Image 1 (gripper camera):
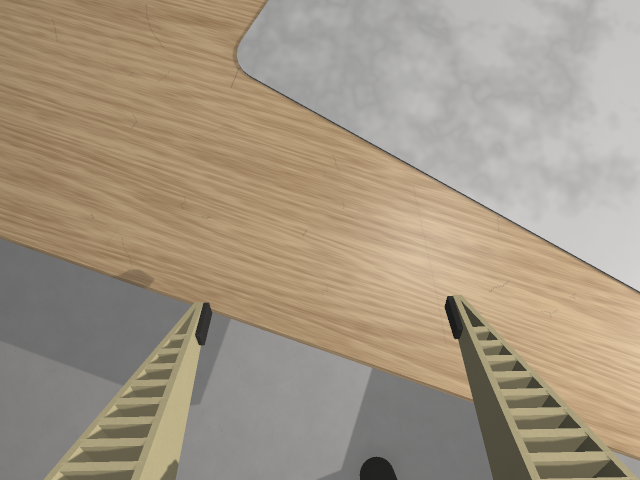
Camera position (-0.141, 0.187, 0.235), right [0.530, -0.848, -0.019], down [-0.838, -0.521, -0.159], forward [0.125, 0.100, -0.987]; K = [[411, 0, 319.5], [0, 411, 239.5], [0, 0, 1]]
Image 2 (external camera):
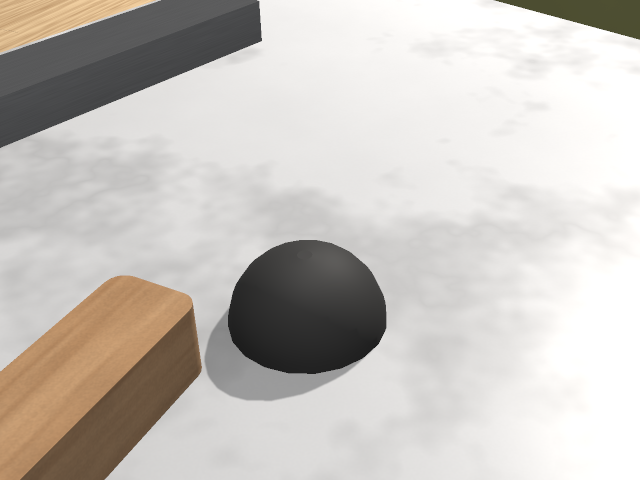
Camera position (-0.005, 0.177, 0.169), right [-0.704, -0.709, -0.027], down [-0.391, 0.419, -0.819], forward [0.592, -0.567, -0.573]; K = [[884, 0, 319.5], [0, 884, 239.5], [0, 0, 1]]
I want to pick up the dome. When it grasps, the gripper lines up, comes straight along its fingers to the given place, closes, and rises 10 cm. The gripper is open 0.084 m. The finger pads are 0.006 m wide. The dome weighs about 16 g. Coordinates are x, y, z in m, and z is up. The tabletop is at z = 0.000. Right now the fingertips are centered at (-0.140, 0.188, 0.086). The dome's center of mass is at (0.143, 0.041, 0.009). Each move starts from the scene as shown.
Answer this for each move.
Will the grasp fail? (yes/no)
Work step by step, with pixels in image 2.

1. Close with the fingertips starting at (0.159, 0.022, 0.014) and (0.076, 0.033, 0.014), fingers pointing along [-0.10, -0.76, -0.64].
Open fingertips: (315, 232) and (520, 380)
Their height above the table: 0.014 m
Way in: clear.
The fingers overlap it by 0.019 m from their tips.
They meet a corner or a slope.
That's too steep for friction to hold.
Answer: yes

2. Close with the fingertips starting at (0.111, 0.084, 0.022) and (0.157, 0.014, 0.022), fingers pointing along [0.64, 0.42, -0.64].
Open fingertips: (267, 395) and (335, 202)
Their height above the table: 0.022 m
Way in: clear.
The fingers overlap it by 0.004 m from their tips.
They meet a corner or a slope.
That's too steep for friction to hold.
Answer: yes
